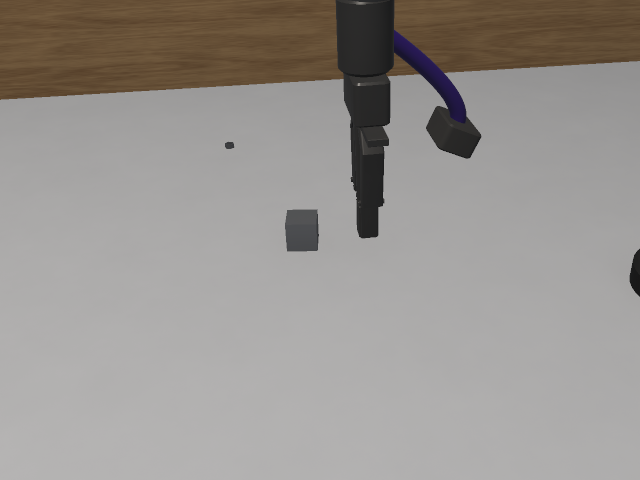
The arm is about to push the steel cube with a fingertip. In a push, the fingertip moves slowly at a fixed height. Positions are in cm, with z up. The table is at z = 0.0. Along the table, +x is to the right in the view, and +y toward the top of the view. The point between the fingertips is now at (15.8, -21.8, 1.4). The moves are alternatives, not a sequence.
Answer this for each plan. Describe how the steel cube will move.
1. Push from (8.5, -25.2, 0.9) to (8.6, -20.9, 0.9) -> It slides, and turns clockwise by about 50° (seen from above).
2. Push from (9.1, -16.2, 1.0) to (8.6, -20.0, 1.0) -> It slides, and turns counterclockwise by about 35° (seen from above).
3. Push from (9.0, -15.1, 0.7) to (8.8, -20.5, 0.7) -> It slides, and turns counterclockwise by about 40° (seen from above).
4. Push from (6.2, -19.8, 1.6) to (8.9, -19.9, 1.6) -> It slides, and turns clockwise by about 15° (seen from above).
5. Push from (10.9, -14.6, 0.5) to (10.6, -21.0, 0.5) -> It slides, and turns clockwise by about 25° (seen from above).
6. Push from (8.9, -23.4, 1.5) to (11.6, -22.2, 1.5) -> It slides, and turns counterclockwise by about 20° (seen from above).
